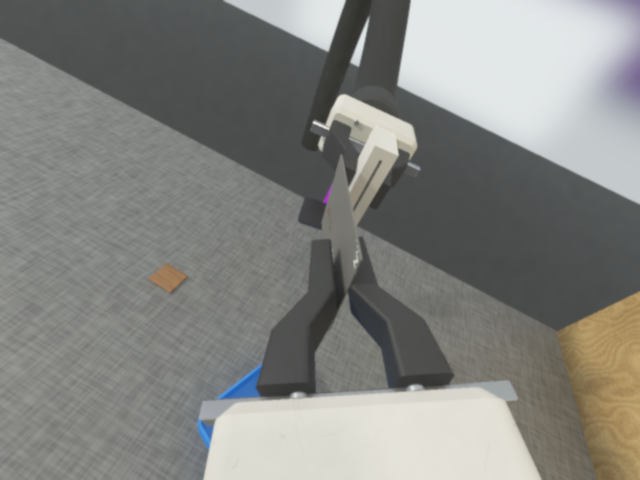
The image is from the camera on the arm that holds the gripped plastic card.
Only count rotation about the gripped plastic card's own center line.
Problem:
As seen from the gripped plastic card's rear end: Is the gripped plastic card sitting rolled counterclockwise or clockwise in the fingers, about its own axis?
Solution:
Clockwise
